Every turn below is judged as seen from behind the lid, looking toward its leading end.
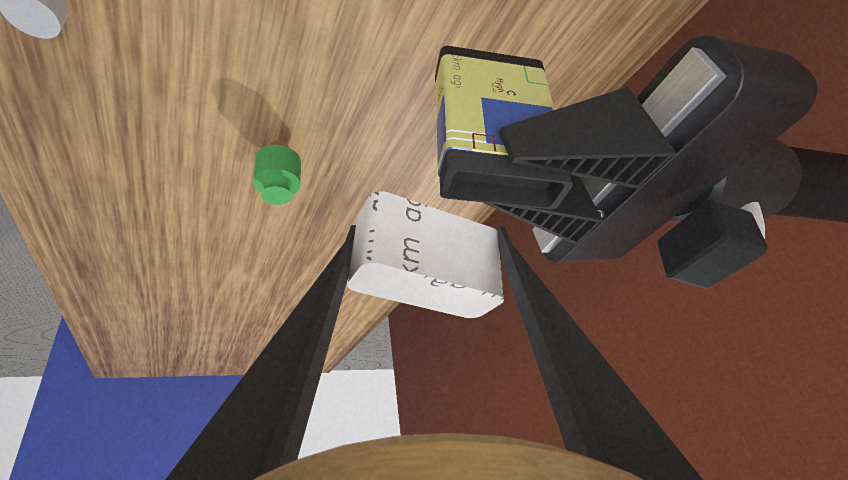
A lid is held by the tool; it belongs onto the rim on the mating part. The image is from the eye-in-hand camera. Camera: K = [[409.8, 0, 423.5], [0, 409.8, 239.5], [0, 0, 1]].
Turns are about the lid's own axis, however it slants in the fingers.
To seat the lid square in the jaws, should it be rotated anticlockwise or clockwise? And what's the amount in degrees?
26° anticlockwise
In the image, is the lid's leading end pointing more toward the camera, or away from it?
away
